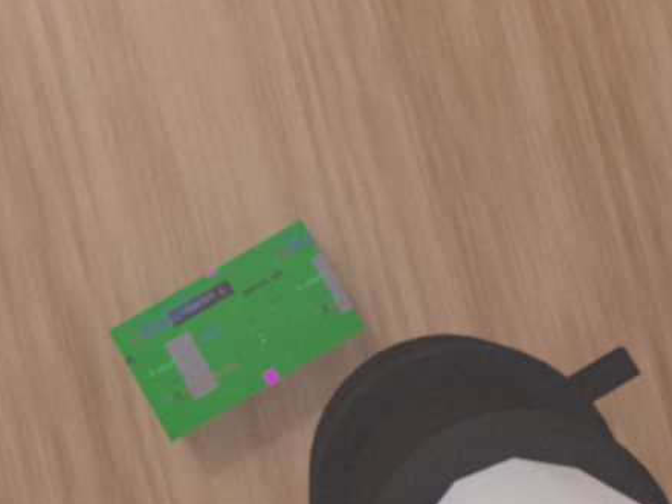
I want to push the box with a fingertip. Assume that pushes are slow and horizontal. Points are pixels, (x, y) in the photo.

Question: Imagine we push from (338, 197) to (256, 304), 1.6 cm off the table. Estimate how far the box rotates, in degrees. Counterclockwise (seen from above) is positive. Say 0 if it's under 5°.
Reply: 0
